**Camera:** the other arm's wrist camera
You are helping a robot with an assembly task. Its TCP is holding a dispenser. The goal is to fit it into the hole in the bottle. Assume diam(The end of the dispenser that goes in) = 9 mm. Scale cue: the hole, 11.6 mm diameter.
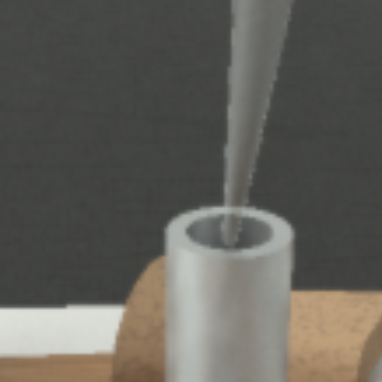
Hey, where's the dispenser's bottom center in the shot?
(229, 243)

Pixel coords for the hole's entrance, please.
(230, 231)

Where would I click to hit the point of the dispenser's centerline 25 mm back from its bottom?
(254, 62)

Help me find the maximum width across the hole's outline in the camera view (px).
88 px

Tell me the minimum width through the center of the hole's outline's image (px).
36 px

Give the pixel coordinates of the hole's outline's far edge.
(230, 214)

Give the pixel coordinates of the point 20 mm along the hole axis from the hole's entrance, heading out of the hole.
(232, 86)

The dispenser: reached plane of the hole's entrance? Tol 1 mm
Yes

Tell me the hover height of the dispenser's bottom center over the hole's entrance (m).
0.0005 m

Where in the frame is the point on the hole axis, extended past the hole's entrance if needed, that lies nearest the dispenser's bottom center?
(230, 228)

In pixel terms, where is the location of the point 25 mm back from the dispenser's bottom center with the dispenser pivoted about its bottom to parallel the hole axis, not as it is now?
(232, 56)

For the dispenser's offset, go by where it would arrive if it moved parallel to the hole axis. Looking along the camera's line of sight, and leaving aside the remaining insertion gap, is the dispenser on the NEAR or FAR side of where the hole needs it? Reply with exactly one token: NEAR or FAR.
NEAR

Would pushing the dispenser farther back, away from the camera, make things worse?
No

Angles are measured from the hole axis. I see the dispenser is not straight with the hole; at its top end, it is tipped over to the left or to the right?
It is tipped to the right.

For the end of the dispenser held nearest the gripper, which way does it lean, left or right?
right
